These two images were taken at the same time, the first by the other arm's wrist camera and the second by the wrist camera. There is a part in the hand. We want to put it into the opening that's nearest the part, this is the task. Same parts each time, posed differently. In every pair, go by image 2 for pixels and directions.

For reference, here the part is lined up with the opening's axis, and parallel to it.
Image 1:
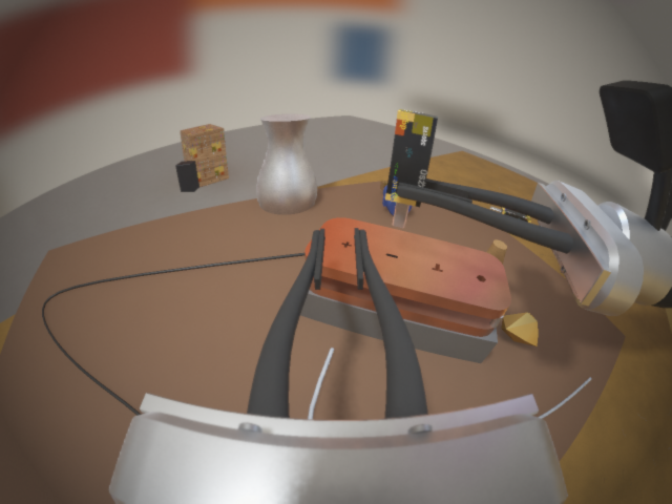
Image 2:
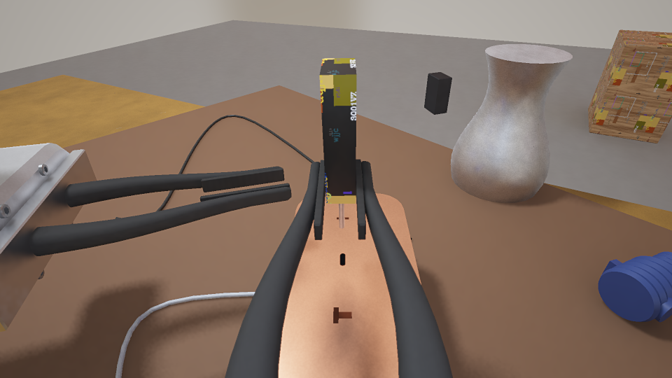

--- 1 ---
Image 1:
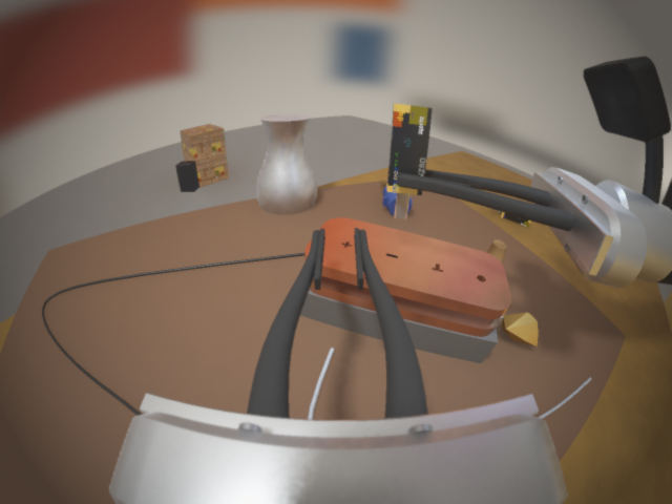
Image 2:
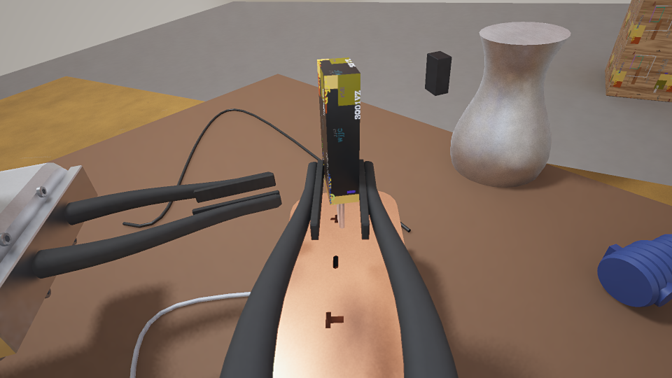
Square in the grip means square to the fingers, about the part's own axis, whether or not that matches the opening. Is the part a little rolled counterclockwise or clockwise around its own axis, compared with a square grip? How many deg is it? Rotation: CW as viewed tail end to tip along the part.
10° counterclockwise

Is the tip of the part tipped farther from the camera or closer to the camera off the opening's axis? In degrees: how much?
3° closer

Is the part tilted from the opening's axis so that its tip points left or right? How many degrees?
4° left

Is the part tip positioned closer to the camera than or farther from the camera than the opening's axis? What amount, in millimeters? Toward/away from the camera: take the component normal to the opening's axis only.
0.5 mm closer

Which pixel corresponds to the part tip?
[341, 223]

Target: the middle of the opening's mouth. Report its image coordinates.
[335, 262]

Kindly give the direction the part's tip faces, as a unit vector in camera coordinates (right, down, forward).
[0.03, 0.82, 0.57]

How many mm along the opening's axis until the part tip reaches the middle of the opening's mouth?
24.1 mm

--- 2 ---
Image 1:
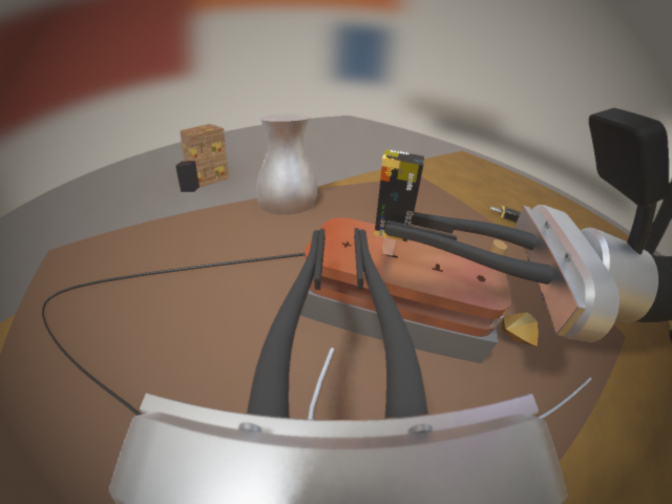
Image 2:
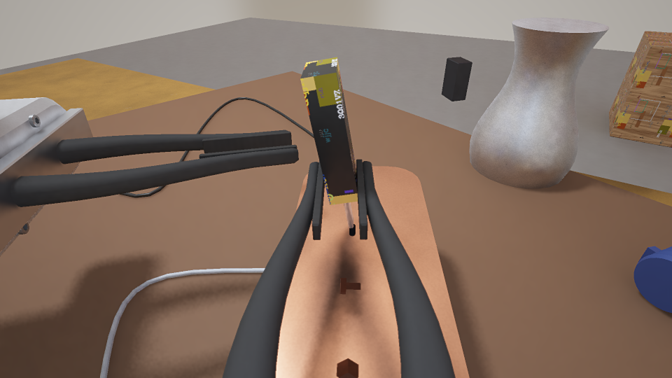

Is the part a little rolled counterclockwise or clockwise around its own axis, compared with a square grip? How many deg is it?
0°

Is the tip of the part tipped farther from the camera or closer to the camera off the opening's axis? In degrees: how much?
1° closer

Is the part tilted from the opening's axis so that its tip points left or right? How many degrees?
9° right

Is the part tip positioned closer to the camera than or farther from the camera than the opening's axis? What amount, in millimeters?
2.6 mm farther

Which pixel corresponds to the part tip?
[350, 222]

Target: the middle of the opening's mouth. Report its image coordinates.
[352, 229]

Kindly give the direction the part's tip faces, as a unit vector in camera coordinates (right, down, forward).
[0.18, 0.82, 0.54]

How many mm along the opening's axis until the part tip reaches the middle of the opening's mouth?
1.5 mm

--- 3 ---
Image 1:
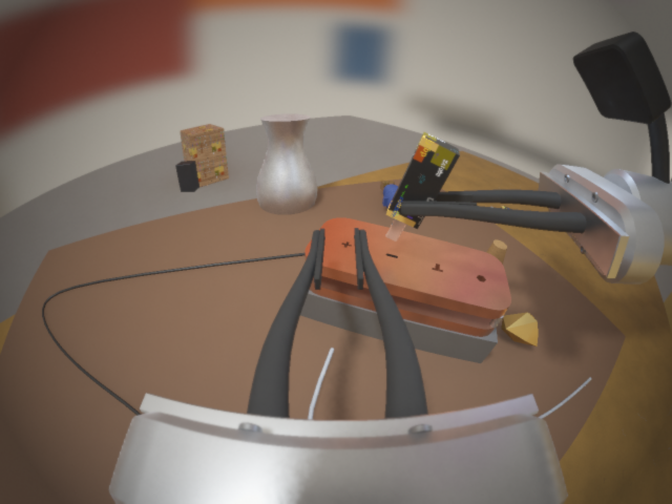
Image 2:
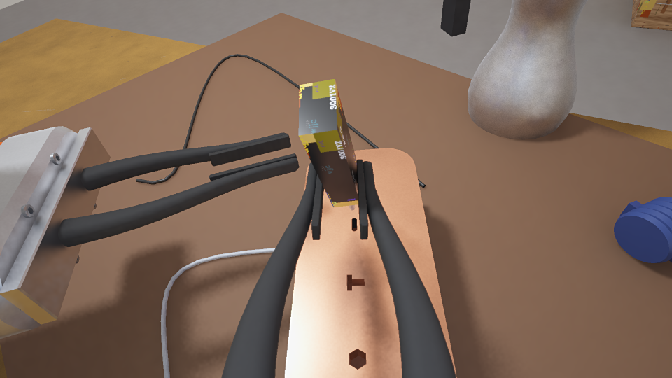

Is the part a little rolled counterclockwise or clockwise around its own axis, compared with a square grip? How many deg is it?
2° counterclockwise

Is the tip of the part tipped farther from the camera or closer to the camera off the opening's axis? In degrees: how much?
14° farther

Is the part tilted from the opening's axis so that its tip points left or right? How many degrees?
6° right

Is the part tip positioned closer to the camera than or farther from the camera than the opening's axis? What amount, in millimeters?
2.5 mm farther

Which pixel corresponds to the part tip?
[352, 203]

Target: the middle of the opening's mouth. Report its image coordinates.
[354, 224]

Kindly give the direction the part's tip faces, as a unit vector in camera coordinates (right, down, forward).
[0.20, 0.46, 0.86]

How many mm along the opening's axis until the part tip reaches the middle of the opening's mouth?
12.2 mm

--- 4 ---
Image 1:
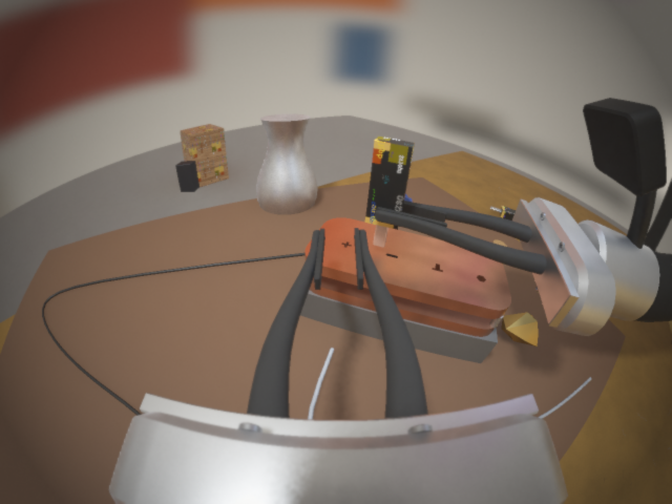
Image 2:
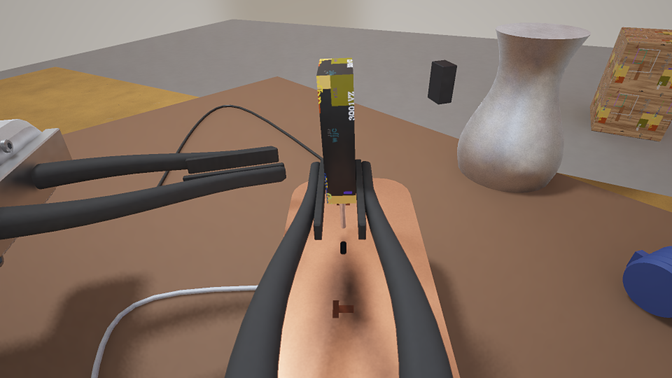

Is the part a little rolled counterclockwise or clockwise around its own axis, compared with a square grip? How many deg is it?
0°

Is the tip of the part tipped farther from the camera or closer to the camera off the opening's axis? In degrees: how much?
0°

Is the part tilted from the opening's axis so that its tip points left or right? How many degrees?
1° right

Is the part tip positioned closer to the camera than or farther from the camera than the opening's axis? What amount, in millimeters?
9.1 mm farther

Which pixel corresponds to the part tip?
[343, 222]

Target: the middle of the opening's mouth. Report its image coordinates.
[343, 247]

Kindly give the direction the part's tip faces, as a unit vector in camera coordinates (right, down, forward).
[0.05, 0.82, 0.57]

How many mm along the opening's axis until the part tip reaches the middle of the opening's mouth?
5.3 mm
